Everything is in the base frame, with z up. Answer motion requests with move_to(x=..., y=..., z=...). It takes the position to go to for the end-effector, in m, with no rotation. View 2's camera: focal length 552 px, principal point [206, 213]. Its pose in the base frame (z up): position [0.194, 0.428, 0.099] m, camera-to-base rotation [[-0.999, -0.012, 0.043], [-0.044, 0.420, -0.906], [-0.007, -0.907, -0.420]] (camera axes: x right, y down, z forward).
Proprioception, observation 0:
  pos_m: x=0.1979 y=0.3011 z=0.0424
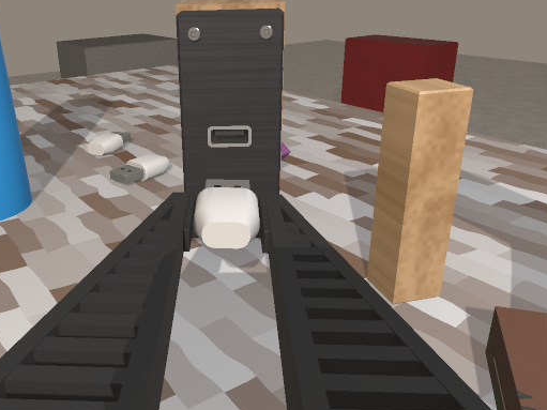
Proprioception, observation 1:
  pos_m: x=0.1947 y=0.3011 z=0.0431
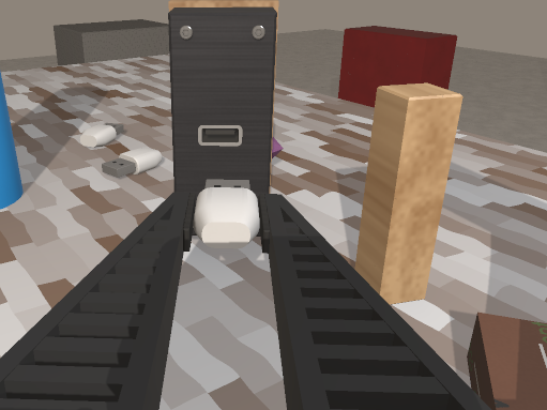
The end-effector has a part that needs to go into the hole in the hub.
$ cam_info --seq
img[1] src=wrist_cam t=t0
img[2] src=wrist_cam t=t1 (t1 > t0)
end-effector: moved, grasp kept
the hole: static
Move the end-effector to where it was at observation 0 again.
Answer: move_to(x=0.1979, y=0.3011, z=0.0424)
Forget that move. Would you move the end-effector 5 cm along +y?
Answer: move_to(x=0.1947, y=0.3511, z=0.0431)
